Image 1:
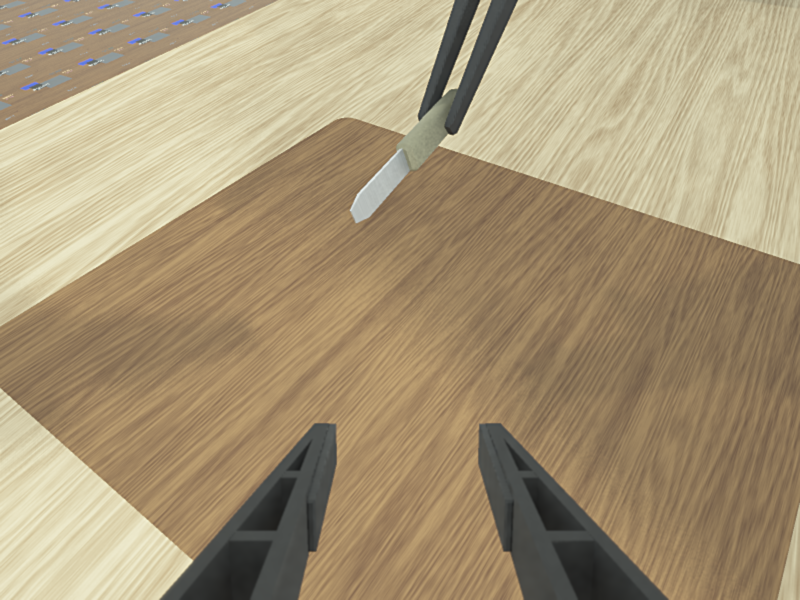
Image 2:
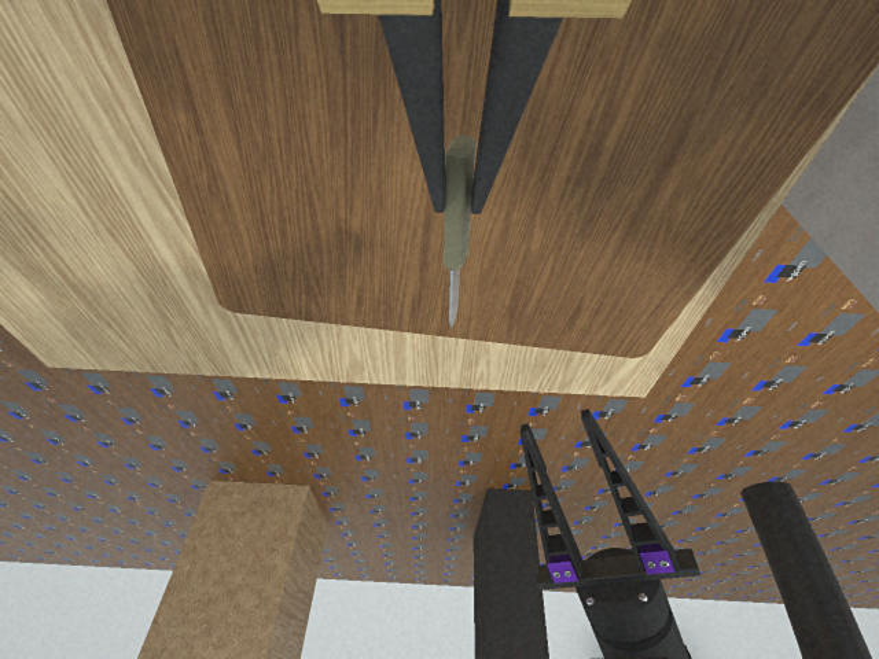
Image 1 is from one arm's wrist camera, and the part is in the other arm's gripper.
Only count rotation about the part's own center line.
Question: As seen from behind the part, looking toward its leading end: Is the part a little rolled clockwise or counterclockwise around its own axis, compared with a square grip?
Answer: clockwise
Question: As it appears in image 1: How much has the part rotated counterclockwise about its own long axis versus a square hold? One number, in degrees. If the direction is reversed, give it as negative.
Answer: 17
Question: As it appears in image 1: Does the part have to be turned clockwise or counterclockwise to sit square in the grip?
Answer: clockwise
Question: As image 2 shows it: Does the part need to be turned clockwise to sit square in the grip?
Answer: no
